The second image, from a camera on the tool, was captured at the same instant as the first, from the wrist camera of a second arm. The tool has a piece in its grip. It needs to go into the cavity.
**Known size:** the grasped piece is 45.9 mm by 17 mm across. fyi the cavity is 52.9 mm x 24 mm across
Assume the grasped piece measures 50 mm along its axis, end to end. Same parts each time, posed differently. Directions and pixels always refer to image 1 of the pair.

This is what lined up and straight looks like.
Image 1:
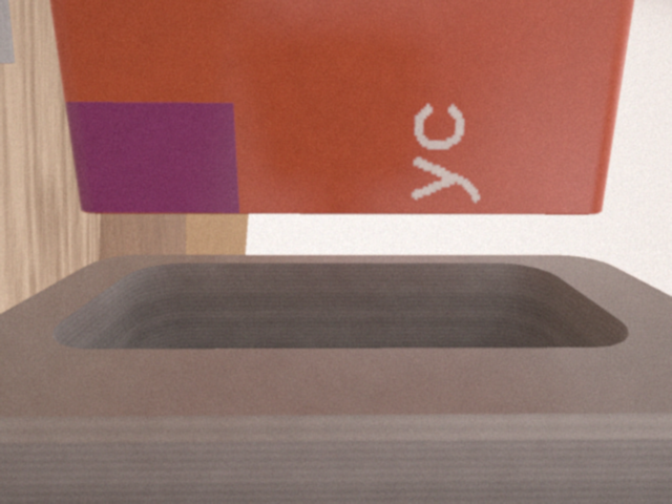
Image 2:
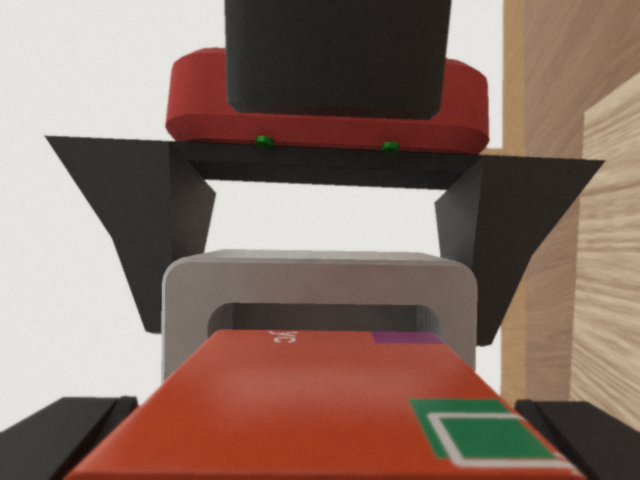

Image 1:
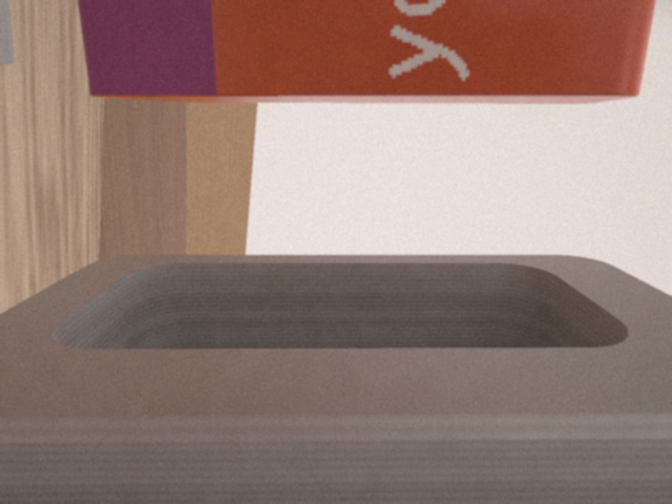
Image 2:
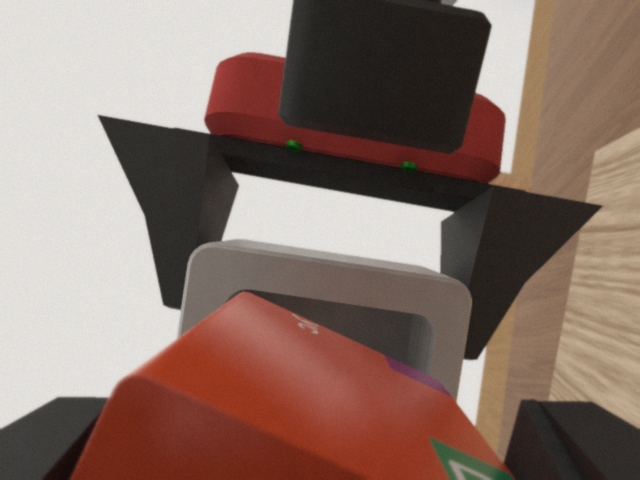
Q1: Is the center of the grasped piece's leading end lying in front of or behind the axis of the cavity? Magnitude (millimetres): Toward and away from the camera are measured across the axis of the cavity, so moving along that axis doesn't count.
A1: in front, 1 mm
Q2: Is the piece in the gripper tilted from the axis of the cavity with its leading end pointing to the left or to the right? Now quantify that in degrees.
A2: 0°
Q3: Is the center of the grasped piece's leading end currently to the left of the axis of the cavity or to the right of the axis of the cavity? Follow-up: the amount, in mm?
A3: 0 mm
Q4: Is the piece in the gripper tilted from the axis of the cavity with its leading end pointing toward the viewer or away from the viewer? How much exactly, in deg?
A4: away, 1°
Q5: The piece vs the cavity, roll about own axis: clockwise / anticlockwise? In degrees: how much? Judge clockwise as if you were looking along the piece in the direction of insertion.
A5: clockwise, 16°

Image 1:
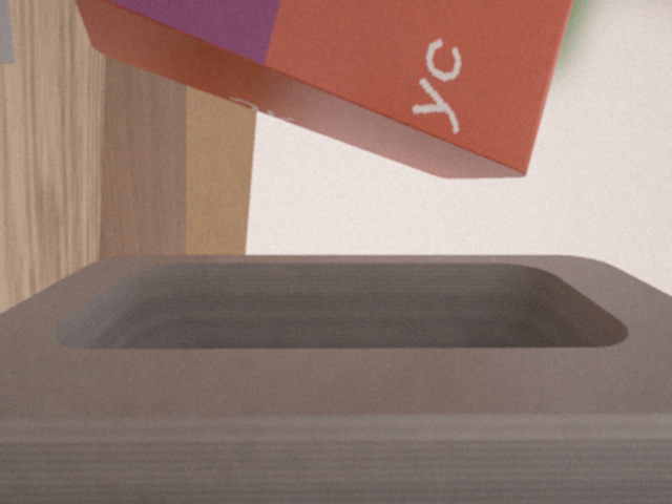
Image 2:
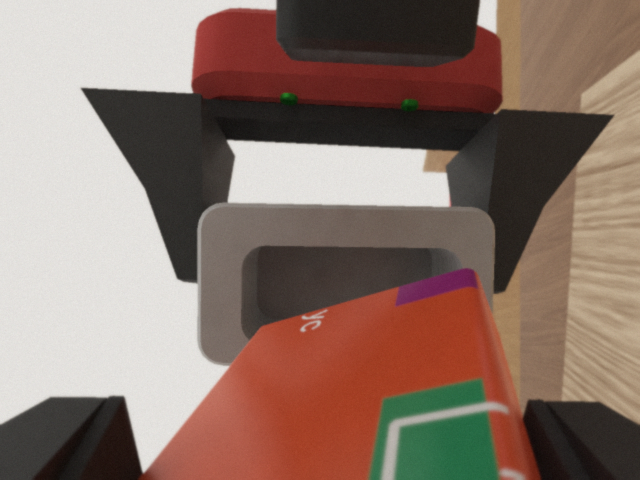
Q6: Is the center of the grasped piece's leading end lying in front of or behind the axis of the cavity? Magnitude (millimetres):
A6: behind, 5 mm
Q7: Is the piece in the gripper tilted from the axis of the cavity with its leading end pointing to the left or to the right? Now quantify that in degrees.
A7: left, 15°
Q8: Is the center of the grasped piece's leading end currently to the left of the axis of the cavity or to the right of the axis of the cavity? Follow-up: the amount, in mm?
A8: left, 2 mm
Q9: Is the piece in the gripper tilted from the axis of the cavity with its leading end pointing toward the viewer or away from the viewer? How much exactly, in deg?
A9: toward, 14°
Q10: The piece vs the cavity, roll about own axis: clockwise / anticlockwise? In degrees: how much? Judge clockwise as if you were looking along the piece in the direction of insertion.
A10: anticlockwise, 22°

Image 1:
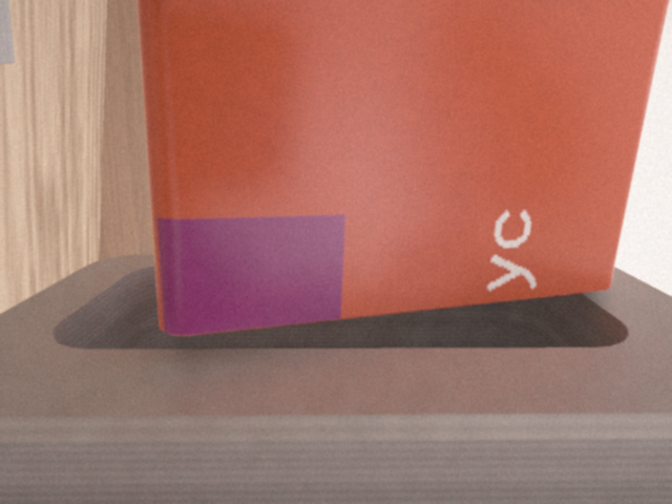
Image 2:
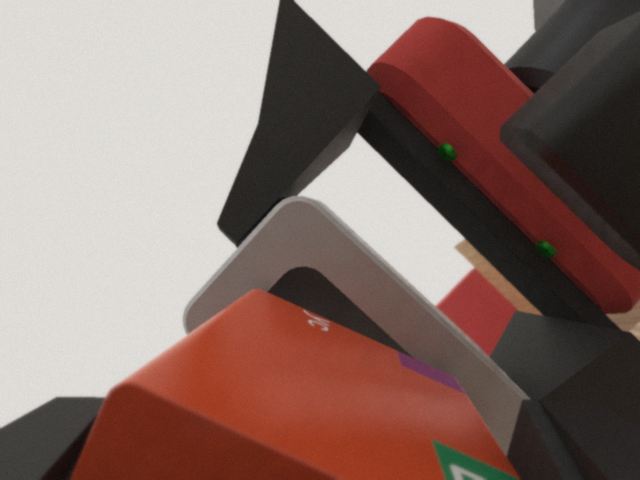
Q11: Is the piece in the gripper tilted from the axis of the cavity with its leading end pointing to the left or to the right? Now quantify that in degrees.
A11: left, 2°
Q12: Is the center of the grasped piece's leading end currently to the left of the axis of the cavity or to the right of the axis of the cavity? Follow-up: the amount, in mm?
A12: right, 5 mm
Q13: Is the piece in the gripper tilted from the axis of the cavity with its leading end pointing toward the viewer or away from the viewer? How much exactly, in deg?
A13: 0°
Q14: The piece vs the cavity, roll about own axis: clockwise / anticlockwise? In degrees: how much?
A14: anticlockwise, 19°

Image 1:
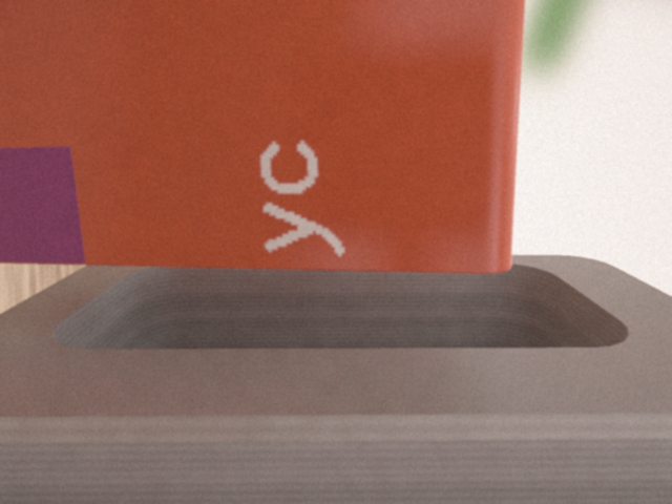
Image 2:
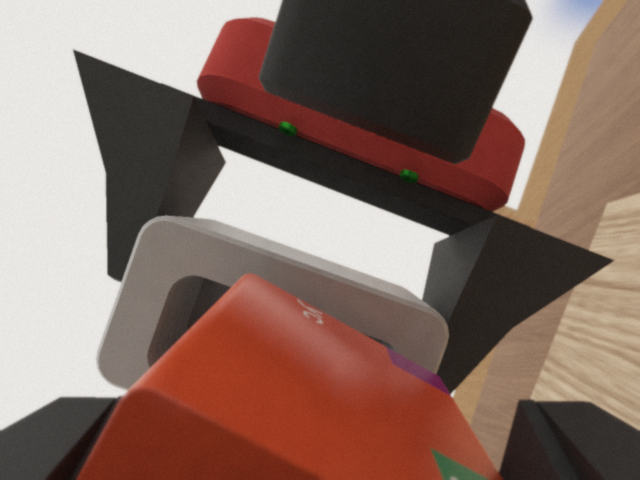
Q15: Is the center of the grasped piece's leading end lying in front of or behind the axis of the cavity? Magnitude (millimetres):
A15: in front, 5 mm
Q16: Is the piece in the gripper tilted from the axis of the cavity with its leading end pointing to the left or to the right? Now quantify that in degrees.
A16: right, 1°
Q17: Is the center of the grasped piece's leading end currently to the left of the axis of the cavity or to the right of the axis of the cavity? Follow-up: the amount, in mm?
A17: left, 10 mm
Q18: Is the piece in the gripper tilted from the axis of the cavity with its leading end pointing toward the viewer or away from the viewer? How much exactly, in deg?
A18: toward, 4°
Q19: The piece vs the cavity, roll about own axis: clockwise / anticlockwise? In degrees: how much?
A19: clockwise, 10°
